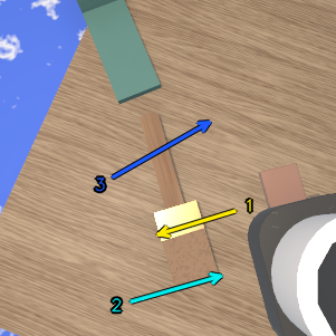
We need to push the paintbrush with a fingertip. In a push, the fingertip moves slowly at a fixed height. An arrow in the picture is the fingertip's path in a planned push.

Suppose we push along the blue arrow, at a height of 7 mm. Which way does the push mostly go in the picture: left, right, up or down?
right

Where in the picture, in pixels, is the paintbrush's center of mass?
(175, 209)

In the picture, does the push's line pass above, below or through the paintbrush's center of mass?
Above it

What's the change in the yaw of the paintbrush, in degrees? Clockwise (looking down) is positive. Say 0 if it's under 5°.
35
